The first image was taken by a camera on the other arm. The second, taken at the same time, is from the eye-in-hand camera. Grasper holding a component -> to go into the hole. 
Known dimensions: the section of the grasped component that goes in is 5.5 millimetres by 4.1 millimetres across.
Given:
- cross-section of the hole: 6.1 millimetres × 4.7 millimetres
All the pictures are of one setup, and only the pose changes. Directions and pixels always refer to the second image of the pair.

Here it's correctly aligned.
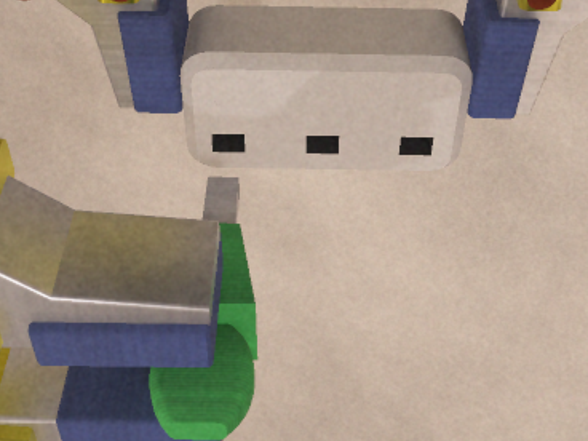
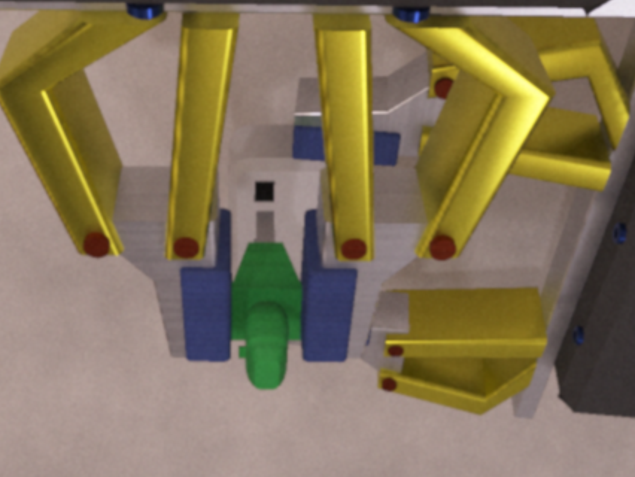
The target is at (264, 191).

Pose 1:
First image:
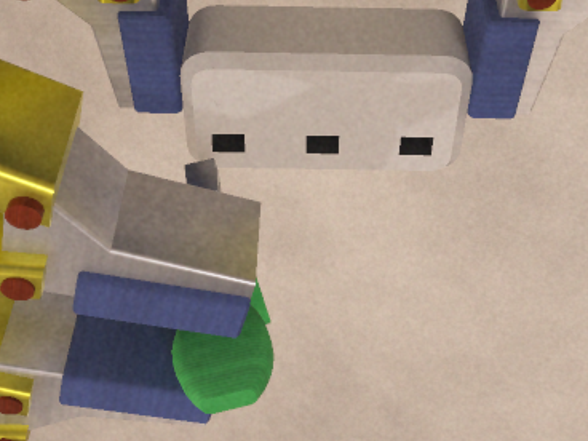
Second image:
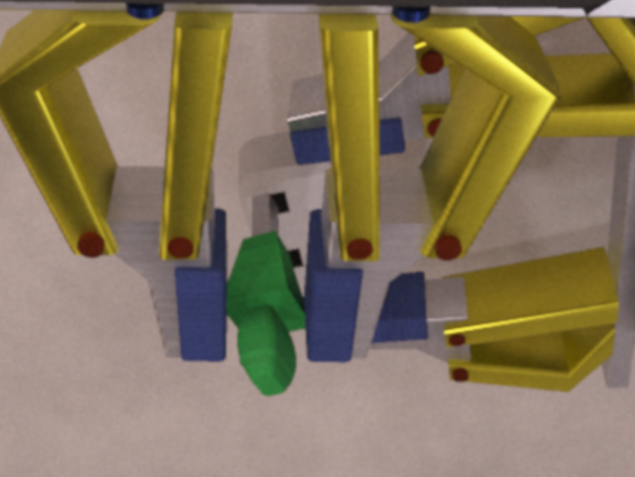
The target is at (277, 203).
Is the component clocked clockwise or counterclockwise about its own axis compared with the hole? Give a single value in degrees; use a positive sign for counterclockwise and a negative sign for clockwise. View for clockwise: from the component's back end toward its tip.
9
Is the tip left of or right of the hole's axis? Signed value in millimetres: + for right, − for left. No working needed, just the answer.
-2.8
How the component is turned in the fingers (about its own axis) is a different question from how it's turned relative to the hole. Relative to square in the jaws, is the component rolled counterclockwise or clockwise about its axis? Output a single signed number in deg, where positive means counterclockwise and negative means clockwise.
23
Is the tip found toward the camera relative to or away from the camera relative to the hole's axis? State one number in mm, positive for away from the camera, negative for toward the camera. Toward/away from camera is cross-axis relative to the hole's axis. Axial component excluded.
-4.2

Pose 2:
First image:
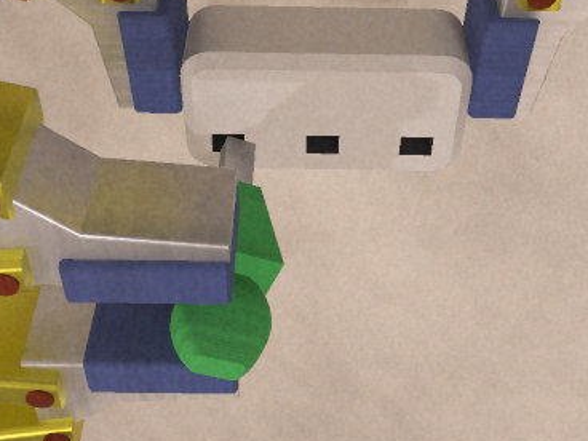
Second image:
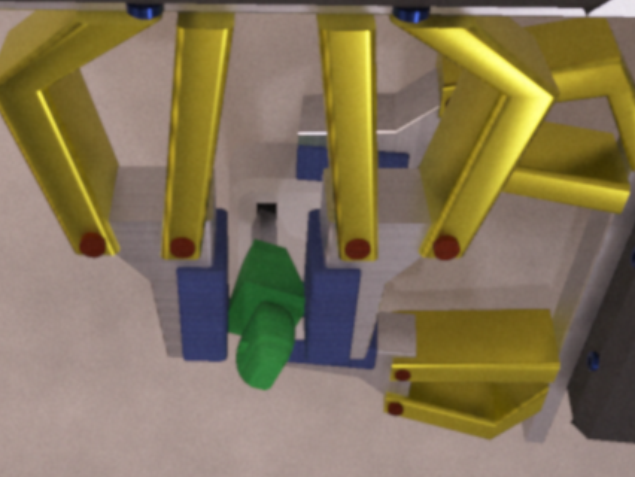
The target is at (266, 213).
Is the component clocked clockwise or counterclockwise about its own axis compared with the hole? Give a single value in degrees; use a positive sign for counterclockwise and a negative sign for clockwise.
-21
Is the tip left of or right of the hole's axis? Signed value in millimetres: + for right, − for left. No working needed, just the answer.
-0.7
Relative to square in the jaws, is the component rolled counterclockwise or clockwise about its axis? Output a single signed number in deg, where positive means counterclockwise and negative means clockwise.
-21
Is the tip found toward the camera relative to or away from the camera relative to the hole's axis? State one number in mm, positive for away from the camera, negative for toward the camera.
1.8

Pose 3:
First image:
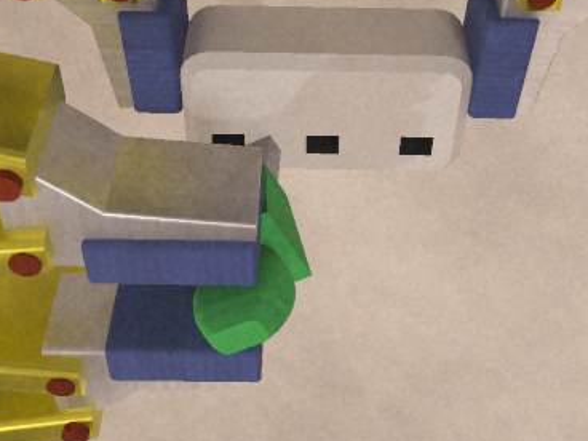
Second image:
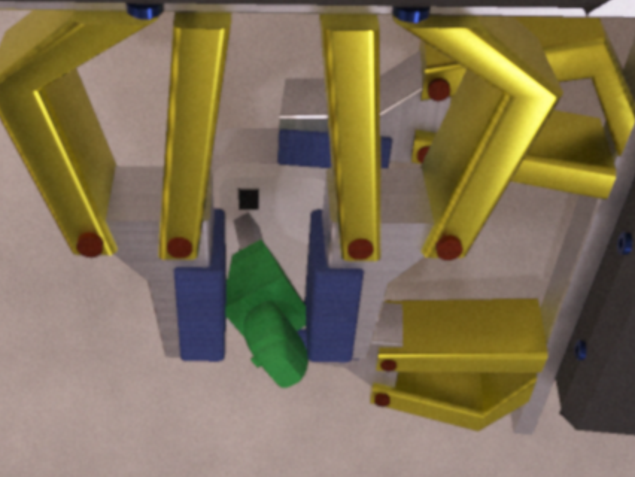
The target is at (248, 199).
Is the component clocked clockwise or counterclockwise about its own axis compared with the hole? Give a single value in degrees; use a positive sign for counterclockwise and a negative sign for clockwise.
29
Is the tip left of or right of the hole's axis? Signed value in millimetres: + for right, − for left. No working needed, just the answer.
-0.4
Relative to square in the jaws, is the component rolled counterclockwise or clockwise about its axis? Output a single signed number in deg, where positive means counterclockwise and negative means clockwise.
29
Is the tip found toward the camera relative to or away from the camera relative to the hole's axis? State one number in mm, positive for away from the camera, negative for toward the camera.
6.4

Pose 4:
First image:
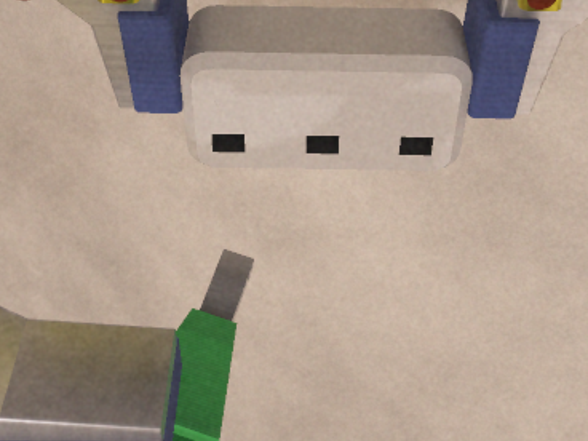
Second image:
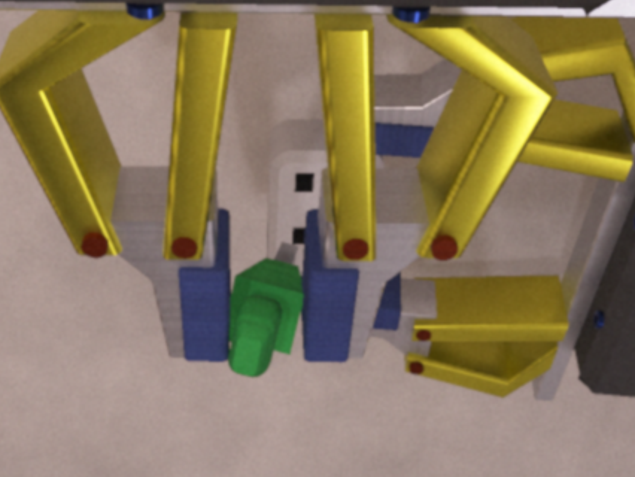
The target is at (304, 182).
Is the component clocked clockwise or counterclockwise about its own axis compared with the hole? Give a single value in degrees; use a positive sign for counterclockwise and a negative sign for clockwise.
-8
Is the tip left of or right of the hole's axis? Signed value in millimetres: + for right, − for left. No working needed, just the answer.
-4.9
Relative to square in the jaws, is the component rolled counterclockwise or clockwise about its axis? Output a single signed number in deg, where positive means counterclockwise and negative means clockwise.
-10
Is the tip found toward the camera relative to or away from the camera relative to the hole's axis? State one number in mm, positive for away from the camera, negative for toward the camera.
2.9
